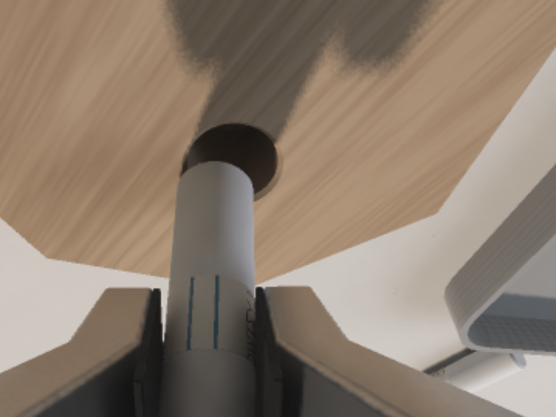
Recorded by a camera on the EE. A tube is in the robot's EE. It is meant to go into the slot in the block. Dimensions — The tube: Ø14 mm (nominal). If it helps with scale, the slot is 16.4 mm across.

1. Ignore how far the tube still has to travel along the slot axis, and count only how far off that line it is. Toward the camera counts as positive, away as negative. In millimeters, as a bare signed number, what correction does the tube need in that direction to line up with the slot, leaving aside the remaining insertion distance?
4
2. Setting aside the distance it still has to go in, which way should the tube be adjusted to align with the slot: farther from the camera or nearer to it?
Nearer
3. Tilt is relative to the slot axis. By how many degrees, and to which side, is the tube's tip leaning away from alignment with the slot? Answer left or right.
2.2 degrees, right
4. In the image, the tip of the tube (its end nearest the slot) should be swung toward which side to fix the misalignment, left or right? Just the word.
left
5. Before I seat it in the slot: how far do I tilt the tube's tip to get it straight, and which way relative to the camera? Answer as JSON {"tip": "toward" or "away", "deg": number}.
{"tip": "away", "deg": 4.3}
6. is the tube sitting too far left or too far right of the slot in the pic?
too far left
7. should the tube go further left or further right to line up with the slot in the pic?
further right
